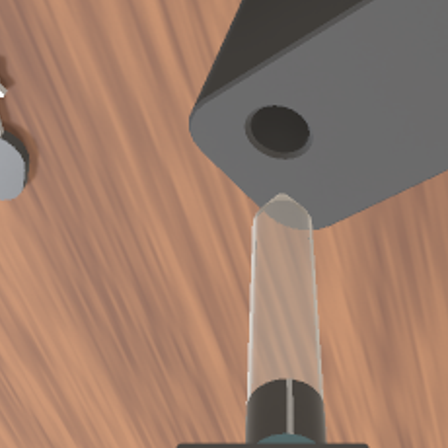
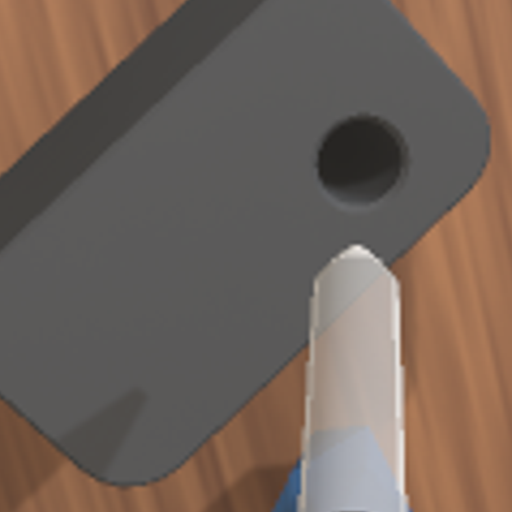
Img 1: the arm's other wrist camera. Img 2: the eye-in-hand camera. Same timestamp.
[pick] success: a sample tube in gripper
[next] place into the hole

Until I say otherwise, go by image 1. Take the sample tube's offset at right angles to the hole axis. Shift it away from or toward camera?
Away
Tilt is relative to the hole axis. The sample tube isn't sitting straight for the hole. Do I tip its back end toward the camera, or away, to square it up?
Away
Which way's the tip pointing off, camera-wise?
Away from the camera.
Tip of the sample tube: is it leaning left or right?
Left.
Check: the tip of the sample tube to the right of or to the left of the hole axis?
Right
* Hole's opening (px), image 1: (278, 132)
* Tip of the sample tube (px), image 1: (282, 199)
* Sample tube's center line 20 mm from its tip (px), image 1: (283, 278)
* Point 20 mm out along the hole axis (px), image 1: (249, 218)
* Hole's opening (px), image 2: (361, 164)
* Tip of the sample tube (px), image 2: (356, 254)
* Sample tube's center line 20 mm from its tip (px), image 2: (354, 368)
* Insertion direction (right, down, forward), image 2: [-0.22, -0.20, 0.95]
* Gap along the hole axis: 19.8 mm
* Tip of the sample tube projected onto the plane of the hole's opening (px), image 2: (318, 208)
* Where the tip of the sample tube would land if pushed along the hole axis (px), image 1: (309, 113)
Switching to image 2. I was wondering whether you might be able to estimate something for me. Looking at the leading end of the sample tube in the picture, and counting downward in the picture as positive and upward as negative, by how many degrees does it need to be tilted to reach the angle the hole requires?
+14°
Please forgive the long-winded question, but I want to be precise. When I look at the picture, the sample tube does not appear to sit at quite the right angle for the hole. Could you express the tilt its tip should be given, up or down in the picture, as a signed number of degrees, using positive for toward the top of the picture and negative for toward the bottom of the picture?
-14°
